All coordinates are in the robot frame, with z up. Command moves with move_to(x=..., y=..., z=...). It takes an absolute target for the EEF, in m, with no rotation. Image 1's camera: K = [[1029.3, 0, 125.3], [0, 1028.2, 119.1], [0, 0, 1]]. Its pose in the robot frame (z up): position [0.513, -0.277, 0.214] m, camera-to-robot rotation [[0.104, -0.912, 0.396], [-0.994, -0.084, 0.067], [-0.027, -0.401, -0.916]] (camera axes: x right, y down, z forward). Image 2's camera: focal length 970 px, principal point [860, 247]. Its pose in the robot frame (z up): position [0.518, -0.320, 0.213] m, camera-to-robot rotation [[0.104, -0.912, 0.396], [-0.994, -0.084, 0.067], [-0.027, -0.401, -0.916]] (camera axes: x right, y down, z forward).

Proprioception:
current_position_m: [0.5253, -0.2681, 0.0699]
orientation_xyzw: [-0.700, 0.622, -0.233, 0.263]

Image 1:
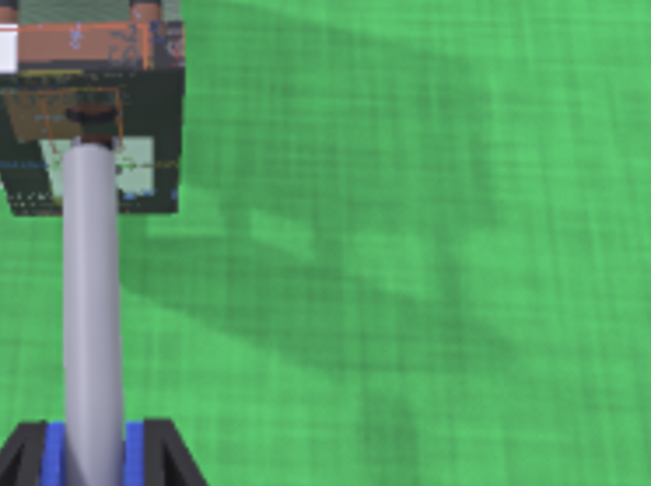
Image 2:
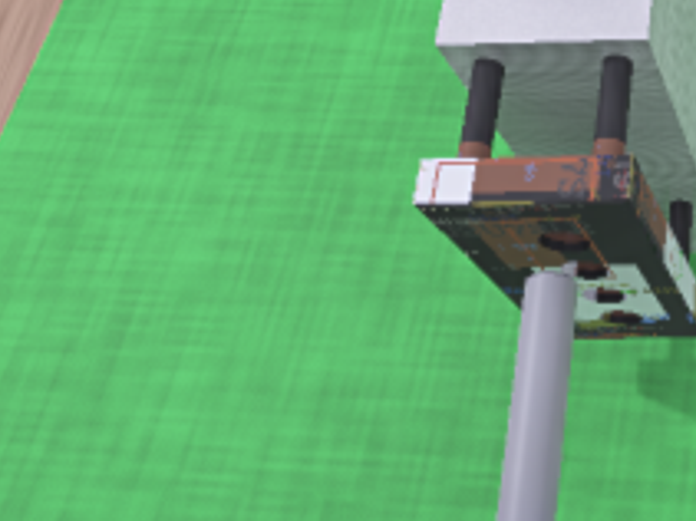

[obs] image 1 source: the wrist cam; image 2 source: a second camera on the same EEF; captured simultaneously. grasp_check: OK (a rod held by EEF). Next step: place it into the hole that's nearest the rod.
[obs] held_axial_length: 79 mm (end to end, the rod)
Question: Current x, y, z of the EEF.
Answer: [0.5253, -0.2681, 0.0699]
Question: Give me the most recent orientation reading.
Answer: [-0.700, 0.622, -0.233, 0.263]
